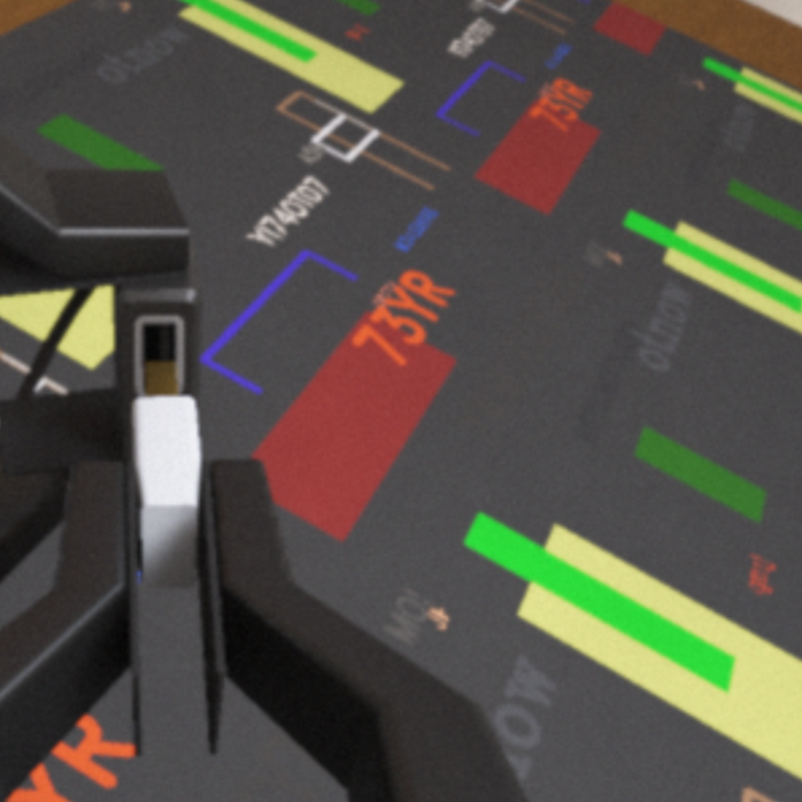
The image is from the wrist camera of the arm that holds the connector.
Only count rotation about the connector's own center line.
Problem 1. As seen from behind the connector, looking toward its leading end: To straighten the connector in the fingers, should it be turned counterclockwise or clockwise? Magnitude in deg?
0 degrees
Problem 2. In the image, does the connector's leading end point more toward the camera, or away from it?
away
